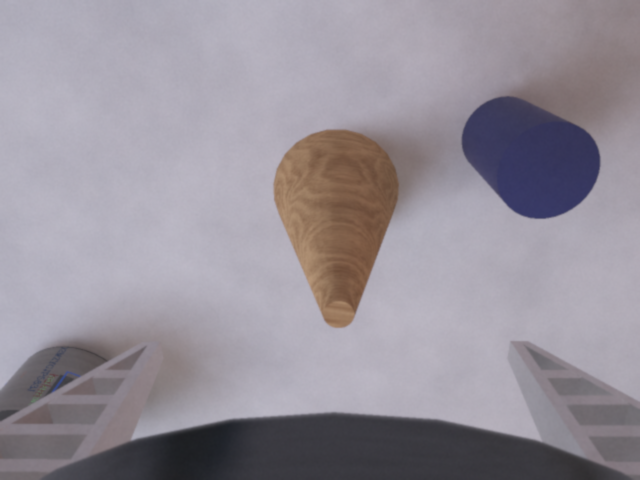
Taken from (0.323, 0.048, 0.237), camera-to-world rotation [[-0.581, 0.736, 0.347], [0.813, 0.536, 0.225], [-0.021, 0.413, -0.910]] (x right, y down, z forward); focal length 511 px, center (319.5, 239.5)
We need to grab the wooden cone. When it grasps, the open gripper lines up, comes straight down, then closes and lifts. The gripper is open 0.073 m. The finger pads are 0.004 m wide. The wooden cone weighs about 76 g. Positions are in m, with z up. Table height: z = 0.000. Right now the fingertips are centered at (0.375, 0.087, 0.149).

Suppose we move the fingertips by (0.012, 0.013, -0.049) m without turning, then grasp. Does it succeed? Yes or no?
Yes
